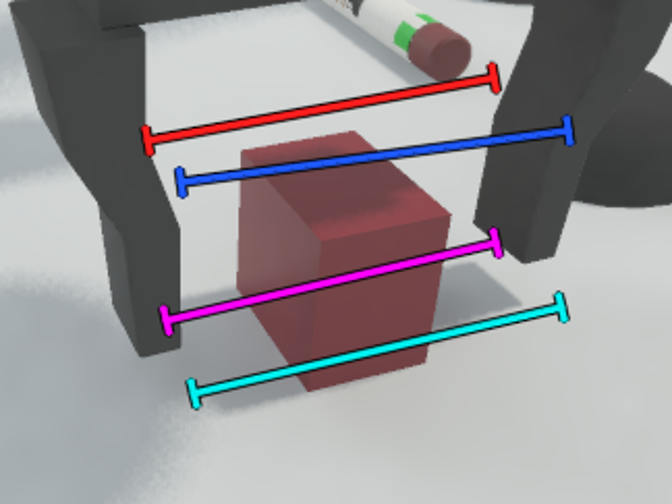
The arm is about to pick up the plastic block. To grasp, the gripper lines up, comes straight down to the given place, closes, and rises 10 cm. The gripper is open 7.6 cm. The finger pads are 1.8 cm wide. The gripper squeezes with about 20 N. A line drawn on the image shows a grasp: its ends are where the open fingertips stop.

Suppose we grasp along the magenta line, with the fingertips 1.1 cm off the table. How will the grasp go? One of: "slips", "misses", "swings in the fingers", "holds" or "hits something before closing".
holds
